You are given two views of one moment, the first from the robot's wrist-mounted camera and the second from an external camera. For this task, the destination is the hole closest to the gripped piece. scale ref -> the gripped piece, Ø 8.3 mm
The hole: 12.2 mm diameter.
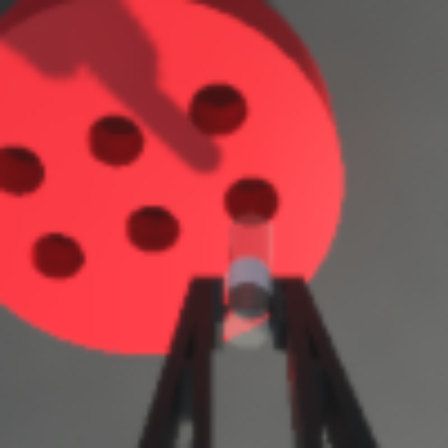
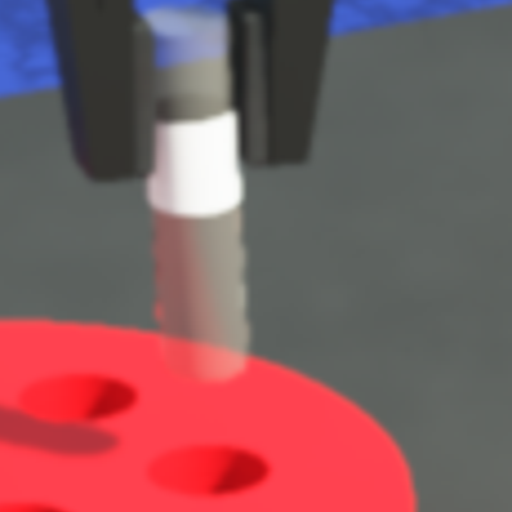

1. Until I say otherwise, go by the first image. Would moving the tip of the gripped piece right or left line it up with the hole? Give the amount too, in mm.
0 mm

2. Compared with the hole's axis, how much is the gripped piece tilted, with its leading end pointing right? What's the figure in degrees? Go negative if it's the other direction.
2

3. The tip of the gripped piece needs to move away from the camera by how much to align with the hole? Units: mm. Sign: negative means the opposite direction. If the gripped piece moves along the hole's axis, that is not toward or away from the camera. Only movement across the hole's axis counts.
0

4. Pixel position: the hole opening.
(251, 201)

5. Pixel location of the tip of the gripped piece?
(251, 229)

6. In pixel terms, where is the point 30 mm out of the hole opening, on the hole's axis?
(253, 279)

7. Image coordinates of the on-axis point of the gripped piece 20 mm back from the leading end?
(248, 283)

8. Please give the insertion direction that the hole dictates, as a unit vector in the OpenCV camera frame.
[0.02, -0.49, 0.87]

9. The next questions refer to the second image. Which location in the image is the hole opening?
(208, 470)

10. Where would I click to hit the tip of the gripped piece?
(205, 366)

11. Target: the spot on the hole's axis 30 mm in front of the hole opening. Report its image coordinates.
(201, 177)

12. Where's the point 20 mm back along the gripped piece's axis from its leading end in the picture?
(192, 169)

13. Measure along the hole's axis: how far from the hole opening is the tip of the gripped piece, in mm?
11 mm

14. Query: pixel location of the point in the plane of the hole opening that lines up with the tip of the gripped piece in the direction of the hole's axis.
(208, 471)

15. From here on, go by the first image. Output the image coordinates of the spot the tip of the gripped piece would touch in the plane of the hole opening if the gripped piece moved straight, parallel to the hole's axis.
(250, 203)
